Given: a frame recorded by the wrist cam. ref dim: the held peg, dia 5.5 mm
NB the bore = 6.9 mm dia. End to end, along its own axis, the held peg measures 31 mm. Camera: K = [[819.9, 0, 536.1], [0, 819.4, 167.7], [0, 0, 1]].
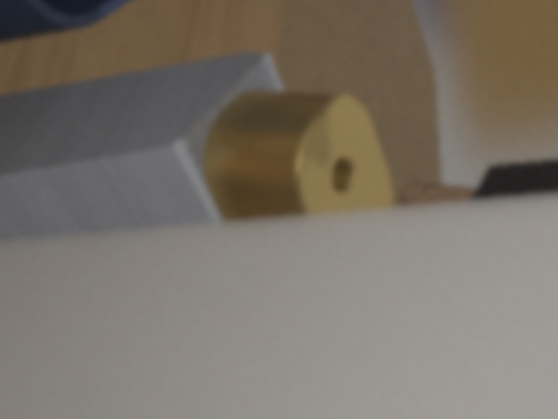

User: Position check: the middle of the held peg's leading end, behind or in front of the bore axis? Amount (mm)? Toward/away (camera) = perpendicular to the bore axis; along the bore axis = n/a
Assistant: 2 mm in front

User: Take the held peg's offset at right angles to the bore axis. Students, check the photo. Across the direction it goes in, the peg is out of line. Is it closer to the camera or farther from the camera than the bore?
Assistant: Closer

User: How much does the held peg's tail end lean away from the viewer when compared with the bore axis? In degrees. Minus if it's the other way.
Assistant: 0

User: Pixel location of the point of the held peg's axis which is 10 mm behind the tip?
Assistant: (453, 201)

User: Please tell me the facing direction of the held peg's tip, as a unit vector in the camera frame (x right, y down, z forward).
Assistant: [-0.94, -0.10, 0.34]

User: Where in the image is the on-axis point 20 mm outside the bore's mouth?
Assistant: (437, 185)

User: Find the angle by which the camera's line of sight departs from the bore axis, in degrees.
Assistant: 57

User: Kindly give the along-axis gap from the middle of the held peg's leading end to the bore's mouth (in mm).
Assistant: 15

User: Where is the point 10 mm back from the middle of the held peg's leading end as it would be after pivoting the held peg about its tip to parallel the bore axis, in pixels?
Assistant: (453, 201)

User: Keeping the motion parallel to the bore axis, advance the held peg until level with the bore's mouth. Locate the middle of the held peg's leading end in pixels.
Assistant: (335, 186)
